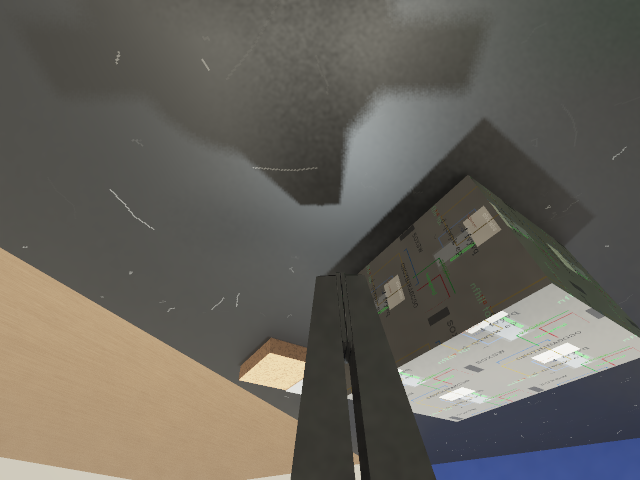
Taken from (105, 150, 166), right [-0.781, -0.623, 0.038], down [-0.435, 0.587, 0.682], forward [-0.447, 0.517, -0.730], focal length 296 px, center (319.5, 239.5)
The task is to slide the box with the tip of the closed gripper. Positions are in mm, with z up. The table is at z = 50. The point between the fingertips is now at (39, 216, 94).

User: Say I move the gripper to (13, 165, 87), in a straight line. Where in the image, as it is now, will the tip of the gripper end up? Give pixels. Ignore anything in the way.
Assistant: (486, 226)

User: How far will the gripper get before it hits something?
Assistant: About 44 mm
